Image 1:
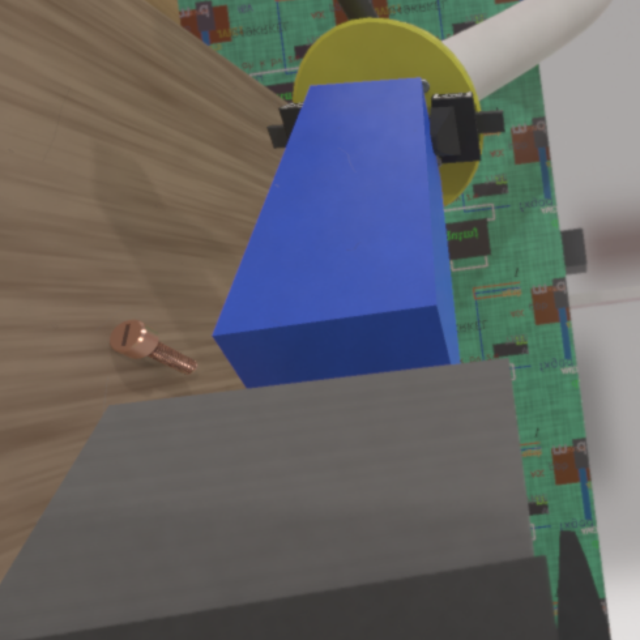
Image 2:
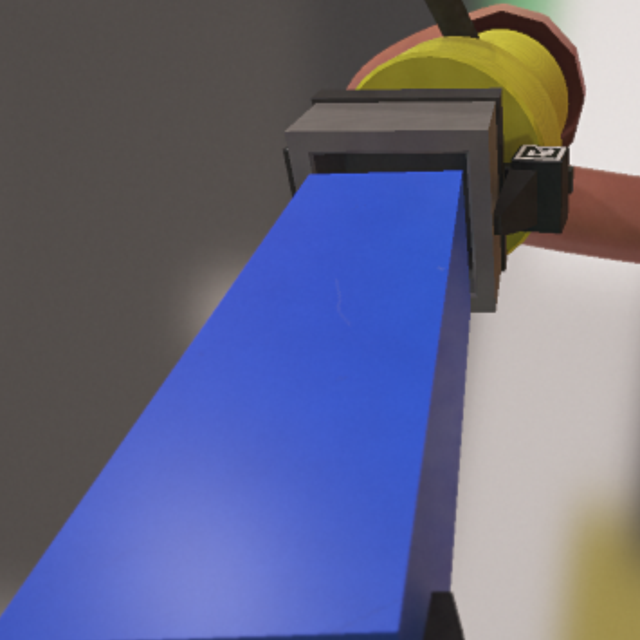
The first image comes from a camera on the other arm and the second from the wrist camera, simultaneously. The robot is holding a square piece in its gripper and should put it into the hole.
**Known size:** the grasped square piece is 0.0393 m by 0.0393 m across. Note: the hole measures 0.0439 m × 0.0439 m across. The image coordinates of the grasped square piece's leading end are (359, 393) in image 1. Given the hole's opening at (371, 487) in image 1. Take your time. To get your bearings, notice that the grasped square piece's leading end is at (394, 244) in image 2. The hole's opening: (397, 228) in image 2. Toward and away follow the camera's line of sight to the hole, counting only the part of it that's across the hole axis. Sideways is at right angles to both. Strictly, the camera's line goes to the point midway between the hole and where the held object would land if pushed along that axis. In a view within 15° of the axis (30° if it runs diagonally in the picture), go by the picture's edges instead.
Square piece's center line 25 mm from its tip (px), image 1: (365, 319)
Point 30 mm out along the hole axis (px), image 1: (384, 376)
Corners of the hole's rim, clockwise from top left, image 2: (312, 155), (465, 154), (474, 294), (336, 294)
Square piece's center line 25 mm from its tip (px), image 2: (382, 284)
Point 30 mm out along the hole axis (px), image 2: (378, 271)
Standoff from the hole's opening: 21 mm
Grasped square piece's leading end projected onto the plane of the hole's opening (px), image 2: (407, 216)
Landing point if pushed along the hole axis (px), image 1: (345, 478)

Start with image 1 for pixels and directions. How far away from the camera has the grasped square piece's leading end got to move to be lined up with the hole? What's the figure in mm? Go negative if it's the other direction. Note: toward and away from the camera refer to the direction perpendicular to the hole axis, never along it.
2

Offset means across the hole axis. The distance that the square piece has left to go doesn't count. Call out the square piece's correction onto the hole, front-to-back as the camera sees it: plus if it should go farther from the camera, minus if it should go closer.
+2 mm

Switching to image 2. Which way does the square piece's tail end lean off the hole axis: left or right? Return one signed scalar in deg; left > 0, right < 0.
-3

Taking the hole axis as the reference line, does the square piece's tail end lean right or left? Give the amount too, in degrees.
3° right
